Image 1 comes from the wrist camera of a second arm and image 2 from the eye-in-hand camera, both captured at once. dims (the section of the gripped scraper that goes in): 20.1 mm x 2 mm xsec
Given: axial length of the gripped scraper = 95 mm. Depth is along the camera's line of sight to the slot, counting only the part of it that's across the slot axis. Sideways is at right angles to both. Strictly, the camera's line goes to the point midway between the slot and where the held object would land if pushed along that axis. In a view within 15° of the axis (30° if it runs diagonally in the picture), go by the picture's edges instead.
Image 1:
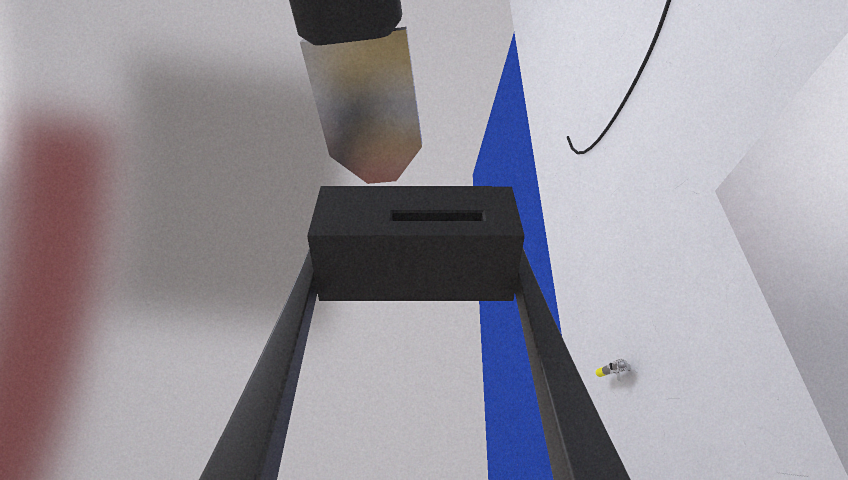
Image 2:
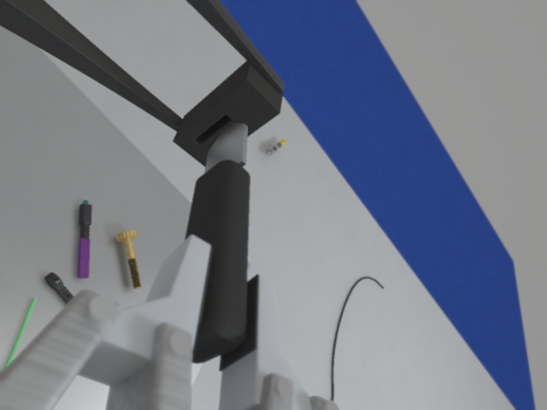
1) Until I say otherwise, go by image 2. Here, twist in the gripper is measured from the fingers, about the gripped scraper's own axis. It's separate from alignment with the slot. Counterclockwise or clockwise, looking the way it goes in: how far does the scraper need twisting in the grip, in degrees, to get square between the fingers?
counterclockwise, 7 degrees
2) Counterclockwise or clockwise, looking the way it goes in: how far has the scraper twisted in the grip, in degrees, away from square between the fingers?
clockwise, 7 degrees
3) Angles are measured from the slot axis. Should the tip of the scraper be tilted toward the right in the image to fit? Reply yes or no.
yes
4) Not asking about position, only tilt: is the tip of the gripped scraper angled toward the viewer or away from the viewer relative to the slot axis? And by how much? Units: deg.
5 deg away
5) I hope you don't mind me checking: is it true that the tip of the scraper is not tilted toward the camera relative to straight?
Yes
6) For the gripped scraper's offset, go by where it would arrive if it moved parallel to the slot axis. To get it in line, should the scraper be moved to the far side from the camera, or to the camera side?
To the far side from the camera, 11 mm.
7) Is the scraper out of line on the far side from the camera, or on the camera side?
On the camera side, 11 mm.
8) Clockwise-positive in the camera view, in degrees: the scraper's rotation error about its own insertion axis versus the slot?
2°
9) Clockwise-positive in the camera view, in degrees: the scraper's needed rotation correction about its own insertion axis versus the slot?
-2°
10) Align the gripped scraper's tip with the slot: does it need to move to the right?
no
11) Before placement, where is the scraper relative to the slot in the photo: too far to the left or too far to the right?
It's too far to the right.
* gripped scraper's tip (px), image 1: (382, 181)
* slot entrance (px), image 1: (437, 215)
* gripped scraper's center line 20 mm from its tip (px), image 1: (365, 95)
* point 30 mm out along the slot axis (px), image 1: (441, 93)
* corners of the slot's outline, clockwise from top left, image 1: (392, 211), (482, 211), (483, 219), (391, 219)
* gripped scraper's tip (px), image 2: (228, 128)
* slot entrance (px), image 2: (212, 130)
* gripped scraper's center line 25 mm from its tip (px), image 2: (224, 165)
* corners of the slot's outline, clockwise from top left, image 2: (194, 140), (225, 115), (231, 120), (199, 144)
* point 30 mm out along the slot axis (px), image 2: (196, 176)
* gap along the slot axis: 9 mm
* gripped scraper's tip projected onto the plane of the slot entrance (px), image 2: (232, 116)
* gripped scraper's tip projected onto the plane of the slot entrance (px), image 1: (383, 213)
